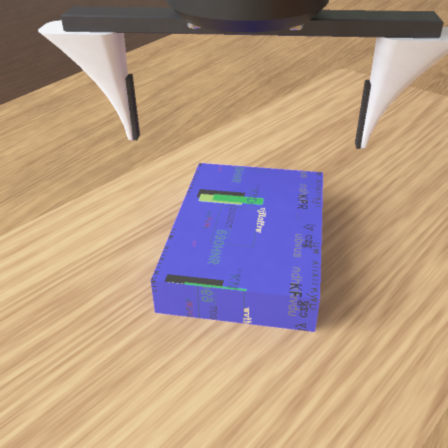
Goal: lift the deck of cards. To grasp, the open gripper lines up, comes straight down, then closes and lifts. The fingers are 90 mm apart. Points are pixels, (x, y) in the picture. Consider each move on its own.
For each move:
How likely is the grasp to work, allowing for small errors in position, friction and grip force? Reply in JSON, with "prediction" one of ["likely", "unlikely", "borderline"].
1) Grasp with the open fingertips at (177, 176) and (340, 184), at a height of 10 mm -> {"prediction": "unlikely"}
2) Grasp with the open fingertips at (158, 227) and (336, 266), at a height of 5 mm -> {"prediction": "likely"}
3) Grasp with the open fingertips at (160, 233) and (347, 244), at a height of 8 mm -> {"prediction": "likely"}
